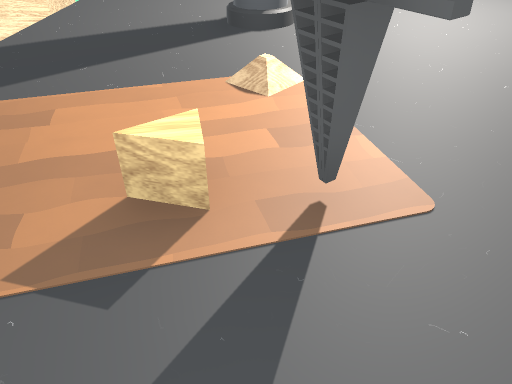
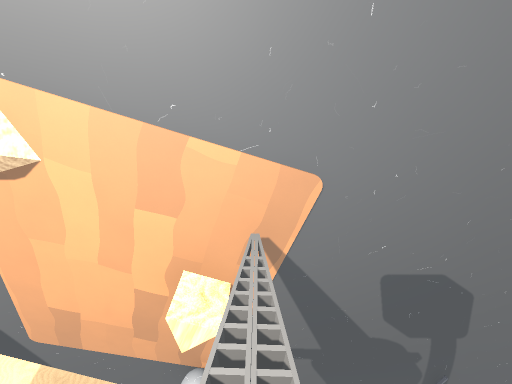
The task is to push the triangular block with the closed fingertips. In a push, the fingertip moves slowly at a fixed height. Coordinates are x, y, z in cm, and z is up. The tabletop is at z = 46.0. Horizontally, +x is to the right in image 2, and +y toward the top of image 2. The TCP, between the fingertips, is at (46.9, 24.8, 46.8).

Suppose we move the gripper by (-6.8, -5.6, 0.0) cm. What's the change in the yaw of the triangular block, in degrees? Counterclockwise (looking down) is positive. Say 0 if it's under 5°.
48

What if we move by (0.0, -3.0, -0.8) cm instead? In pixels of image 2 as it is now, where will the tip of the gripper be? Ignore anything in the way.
(255, 259)

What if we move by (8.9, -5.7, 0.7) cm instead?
(369, 300)
